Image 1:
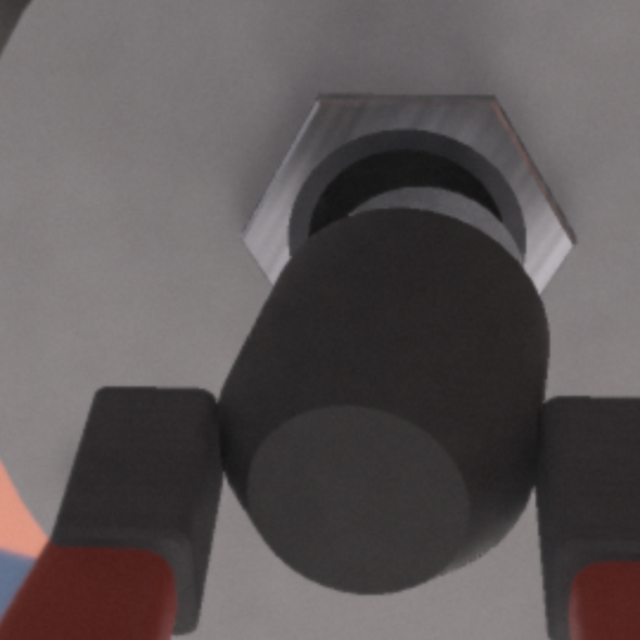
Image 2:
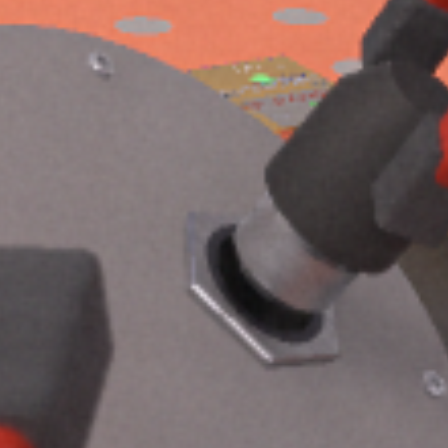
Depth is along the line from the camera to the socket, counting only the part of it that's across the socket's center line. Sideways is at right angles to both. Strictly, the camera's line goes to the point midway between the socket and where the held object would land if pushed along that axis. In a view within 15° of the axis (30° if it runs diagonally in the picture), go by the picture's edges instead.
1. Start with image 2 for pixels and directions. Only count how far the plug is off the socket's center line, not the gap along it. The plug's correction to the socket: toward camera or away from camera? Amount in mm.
Away from camera, 2.4 mm.

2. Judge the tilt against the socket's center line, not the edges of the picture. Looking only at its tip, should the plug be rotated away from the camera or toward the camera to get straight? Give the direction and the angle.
Away from the camera, 3°

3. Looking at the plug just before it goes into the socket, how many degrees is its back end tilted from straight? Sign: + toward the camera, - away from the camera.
-3°

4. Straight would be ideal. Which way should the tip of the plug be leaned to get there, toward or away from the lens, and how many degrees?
Away from the lens, 3°

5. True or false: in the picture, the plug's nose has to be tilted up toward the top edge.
True

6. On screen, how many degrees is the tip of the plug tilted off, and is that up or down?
4°, down

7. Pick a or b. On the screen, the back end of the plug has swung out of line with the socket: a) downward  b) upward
b
